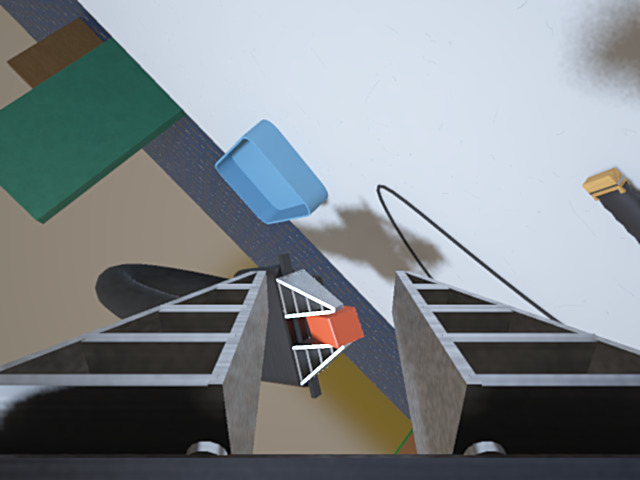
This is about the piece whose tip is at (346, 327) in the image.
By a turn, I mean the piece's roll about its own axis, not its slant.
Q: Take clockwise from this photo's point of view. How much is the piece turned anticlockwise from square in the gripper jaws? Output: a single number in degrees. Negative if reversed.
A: 4
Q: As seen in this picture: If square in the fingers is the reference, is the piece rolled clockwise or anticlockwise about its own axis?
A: anticlockwise
